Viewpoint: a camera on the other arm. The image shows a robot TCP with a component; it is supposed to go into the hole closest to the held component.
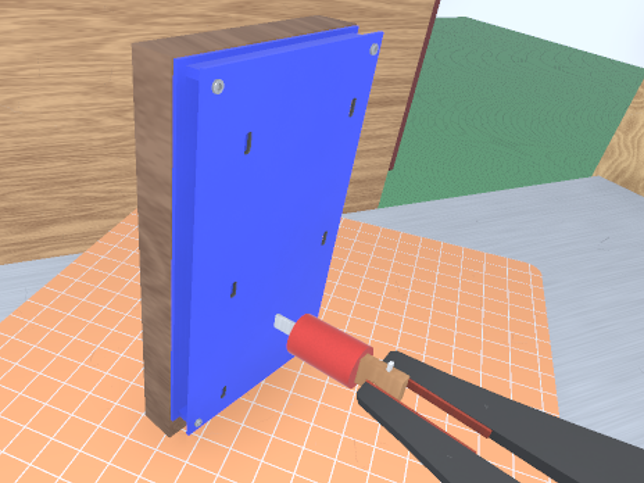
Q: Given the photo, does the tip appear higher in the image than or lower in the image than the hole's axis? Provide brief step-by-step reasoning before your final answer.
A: Tip at [276, 320], hole at [233, 289]
Gap along the axis ≈ 22.1 mm
Pushed straight in, it lands at [234, 293]
Its miss has a component of 2.4 px toward the bottom of the picture
Scale that way ≈ 2.47 px/mm
Offset = 2.4 / 2.47 = 1.0 mm
Answer: Lower

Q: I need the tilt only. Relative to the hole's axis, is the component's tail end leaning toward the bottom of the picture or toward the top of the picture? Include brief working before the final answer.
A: Tip at [276, 320]
50 mm back along its center line: [395, 387]
If it were straight, that would be at [391, 394]
The difference has a component of 8.3 px toward the top of the picture
At about 3.02 px/mm, that's 8.3 / 3.02 = 2.7 mm
Its tail end leans asin(2.7 / 50) = 3° that way, so its tip points toward the bottom of the picture
Answer: Up

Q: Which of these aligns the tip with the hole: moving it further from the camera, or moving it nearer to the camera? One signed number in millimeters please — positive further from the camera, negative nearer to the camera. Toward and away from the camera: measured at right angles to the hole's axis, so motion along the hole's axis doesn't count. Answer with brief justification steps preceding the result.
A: Tip at [276, 320], hole at [233, 289]
Gap along the axis ≈ 22.1 mm
Pushed straight in, it lands at [234, 293]
Its miss has a component of 2.5 px further from the camera
Scale that way ≈ 1.28 px/mm
Offset = 2.5 / 1.28 = 2.0 mm
Answer: -2.0
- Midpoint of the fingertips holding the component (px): [373, 374]
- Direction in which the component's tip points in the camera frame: [-0.72, -0.42, 0.55]
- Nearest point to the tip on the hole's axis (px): [275, 316]
